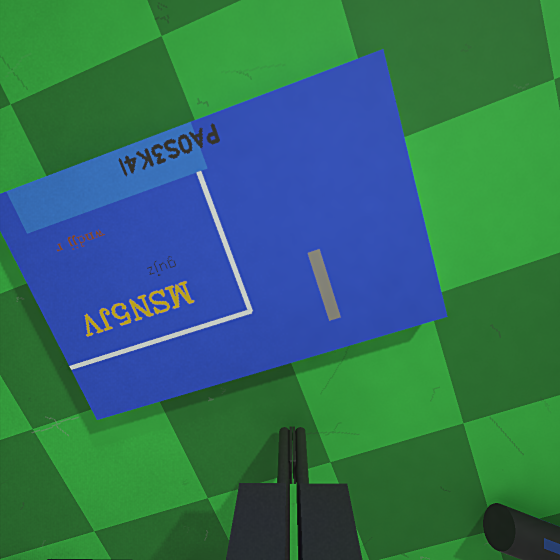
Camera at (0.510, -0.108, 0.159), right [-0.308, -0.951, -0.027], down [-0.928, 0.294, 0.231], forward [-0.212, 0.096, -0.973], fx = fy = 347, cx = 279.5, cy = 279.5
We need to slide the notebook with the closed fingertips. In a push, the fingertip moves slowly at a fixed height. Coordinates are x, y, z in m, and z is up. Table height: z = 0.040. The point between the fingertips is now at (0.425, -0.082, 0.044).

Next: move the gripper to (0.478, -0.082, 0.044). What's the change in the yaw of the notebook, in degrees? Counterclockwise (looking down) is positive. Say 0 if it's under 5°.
0
